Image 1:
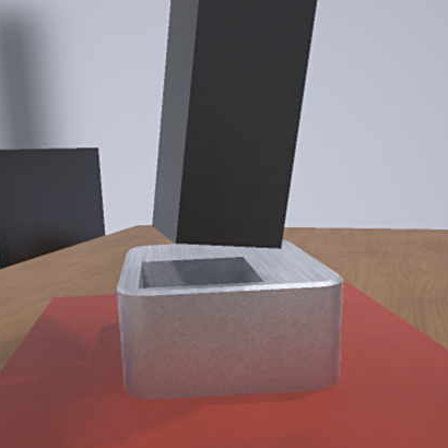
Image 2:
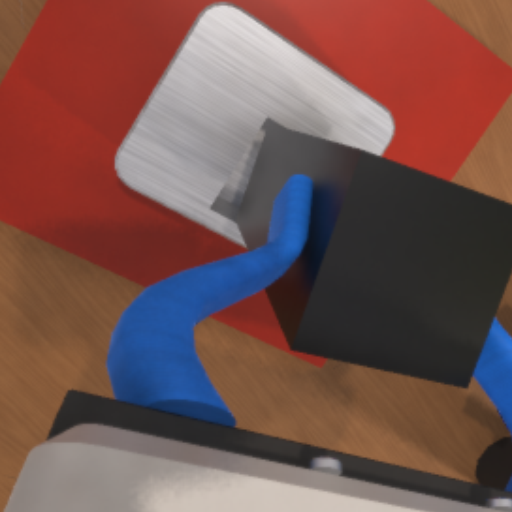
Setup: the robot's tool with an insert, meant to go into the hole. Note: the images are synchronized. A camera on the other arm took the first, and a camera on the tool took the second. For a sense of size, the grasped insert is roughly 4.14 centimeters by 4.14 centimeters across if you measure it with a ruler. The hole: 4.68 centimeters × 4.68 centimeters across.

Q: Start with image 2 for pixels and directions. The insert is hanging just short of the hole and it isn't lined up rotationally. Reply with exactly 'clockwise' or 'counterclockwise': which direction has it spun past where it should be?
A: counterclockwise
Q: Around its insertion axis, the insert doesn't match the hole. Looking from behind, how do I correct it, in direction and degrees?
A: Clockwise by 12°
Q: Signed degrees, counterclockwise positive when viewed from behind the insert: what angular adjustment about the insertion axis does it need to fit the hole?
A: -12
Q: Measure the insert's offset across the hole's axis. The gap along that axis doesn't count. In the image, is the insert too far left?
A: No
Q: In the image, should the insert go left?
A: Yes
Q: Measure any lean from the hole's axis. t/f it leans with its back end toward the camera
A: true
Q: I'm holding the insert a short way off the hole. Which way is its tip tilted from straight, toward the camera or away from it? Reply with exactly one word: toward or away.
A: away
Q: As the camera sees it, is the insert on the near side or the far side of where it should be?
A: the near side
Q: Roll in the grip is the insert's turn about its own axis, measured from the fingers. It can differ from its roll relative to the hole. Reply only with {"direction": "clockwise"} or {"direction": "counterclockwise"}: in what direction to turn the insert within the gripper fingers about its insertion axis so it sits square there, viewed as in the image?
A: {"direction": "clockwise"}
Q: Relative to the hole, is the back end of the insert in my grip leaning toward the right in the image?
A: Yes
